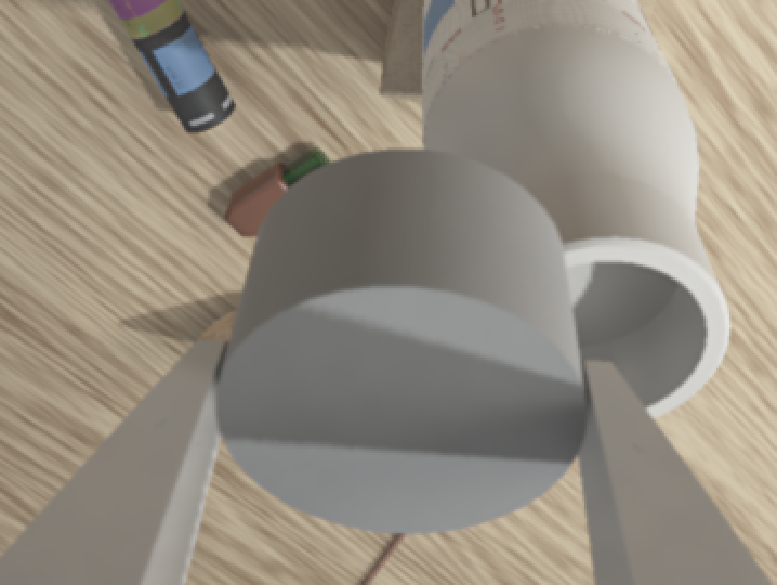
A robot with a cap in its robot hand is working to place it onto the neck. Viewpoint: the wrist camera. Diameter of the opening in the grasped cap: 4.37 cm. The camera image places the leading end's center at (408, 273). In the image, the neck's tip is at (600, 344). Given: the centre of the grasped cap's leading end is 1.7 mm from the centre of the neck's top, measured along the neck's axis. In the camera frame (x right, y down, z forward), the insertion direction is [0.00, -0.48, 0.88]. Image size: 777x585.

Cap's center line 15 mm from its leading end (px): (404, 348)
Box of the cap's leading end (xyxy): [253, 148, 565, 379]
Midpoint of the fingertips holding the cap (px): (403, 375)
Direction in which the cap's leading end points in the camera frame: [0.03, -0.53, 0.85]
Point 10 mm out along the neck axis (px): (611, 390)
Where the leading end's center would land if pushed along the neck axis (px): (409, 266)
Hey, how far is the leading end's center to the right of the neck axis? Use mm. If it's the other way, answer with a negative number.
-29.0
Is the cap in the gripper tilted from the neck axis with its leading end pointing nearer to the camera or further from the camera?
Nearer
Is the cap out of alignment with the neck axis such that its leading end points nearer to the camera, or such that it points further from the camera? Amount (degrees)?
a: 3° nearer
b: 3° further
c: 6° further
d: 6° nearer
a
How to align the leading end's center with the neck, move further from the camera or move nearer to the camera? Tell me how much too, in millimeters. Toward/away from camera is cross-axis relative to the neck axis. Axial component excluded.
20.1 mm further
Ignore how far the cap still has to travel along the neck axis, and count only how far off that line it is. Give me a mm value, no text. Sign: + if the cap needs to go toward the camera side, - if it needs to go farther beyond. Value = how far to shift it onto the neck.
-20.1
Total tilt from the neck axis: 4°
